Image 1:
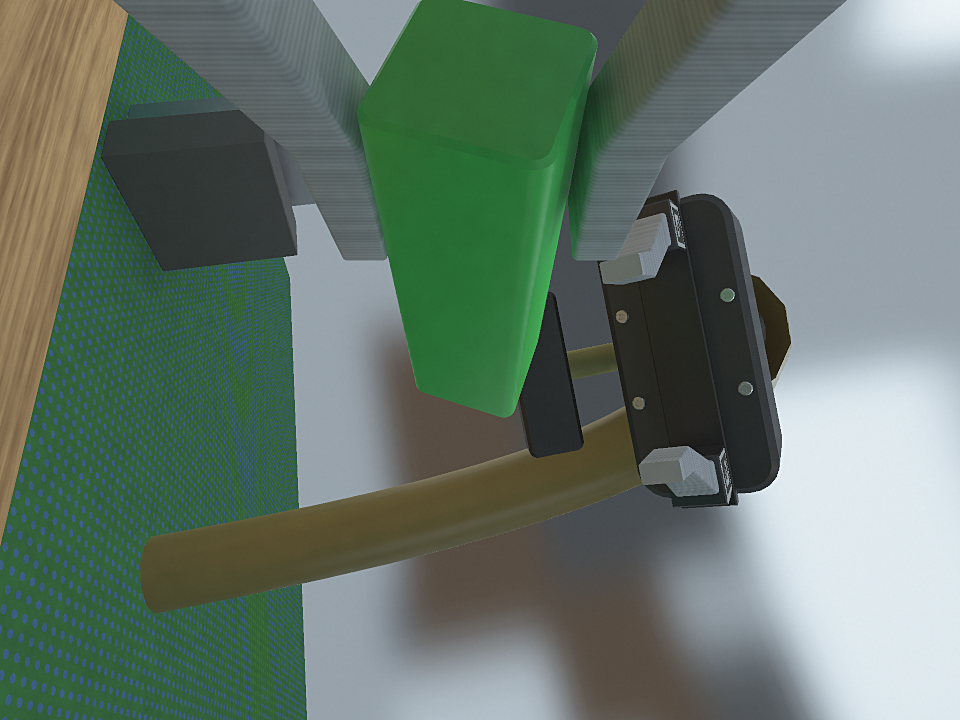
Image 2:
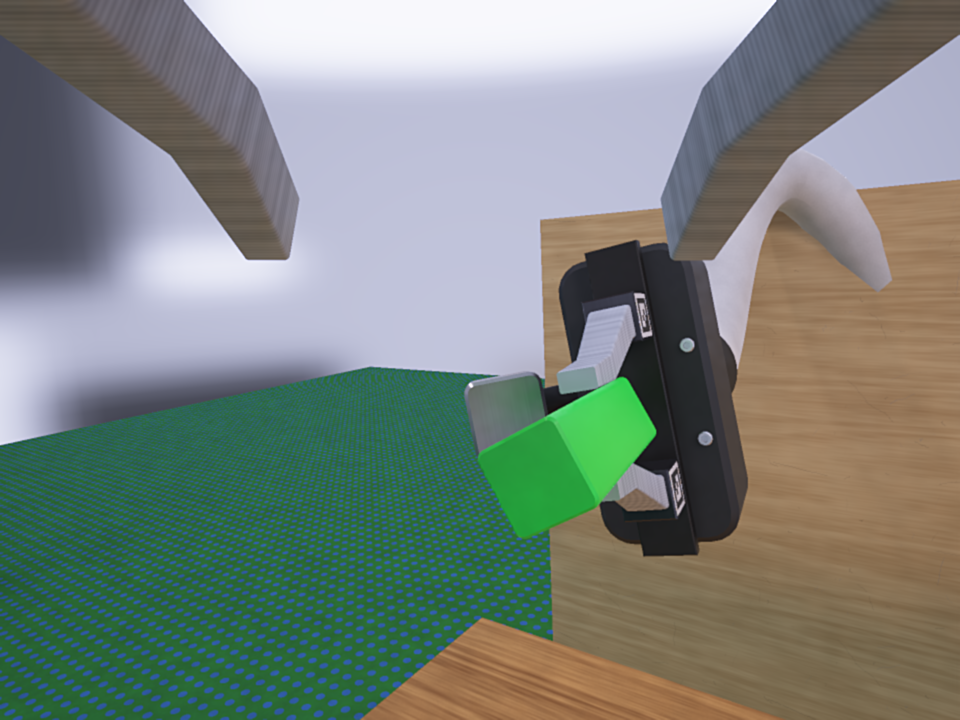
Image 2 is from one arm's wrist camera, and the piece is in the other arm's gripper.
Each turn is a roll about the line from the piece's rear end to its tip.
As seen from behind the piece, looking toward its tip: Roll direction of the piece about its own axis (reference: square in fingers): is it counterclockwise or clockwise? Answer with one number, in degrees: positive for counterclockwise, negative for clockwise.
-19

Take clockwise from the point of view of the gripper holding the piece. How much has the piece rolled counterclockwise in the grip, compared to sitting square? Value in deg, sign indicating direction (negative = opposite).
-19

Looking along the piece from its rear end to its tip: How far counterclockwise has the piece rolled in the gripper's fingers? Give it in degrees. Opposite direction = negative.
-19

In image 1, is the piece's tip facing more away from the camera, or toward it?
Away
